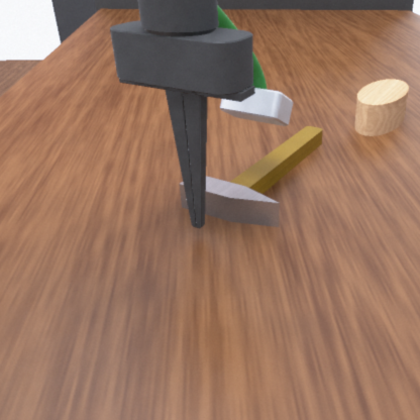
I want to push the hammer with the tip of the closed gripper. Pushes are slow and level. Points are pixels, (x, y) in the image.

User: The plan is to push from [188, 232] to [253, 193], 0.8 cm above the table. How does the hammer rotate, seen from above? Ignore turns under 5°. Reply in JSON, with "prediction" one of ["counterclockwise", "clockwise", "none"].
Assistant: {"prediction": "counterclockwise"}
